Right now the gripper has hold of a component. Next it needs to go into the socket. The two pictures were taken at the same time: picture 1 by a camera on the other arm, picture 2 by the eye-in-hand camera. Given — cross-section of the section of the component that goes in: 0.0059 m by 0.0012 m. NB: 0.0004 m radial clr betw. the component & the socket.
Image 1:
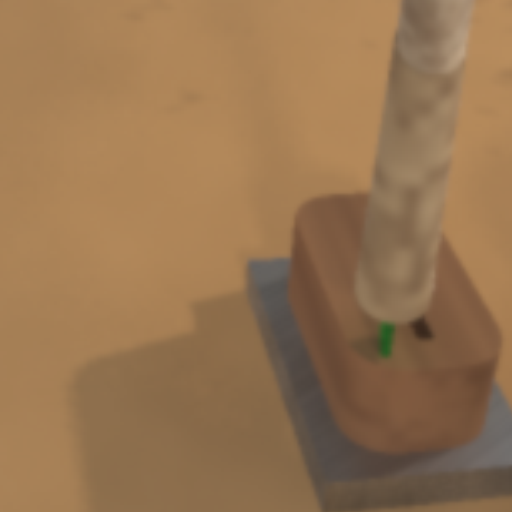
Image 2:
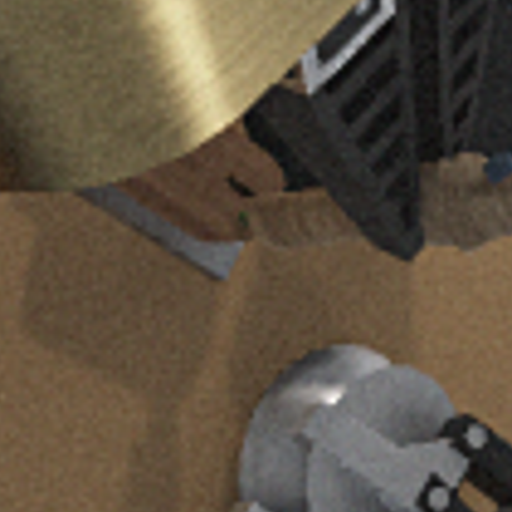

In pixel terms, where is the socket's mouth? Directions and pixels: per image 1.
(417, 320)

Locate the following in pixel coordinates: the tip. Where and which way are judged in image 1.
(385, 342)

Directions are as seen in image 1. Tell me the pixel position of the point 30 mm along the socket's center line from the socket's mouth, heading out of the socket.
(456, 90)

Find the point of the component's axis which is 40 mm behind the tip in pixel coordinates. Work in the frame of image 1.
(435, 9)

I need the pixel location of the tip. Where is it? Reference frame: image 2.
(249, 225)

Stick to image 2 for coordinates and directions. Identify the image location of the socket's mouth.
(241, 188)

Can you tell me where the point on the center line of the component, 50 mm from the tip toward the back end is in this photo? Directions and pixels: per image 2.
(422, 207)

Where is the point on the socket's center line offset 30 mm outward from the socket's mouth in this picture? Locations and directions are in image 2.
(339, 178)

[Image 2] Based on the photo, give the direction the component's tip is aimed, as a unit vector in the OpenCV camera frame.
[-0.74, 0.04, 0.67]

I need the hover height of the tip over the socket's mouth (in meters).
0.001 m

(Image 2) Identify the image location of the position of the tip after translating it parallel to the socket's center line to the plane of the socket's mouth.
(246, 225)

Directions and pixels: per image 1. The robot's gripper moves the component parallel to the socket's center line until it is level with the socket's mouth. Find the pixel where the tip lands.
(384, 348)

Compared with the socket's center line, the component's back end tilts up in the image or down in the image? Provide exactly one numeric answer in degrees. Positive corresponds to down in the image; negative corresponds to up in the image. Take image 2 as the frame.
-1

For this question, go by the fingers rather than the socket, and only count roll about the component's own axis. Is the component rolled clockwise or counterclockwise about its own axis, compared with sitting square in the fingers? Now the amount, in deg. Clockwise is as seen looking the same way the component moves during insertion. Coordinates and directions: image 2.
0°

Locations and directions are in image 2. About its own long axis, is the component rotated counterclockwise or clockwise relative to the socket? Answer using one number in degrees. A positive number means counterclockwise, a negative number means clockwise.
-18

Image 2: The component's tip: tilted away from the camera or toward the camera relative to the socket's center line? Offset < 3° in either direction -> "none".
none

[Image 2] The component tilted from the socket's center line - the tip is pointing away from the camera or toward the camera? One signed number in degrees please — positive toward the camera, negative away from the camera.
-1

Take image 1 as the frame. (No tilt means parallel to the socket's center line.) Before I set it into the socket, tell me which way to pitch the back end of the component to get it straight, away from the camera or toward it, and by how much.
Toward the camera by 2°
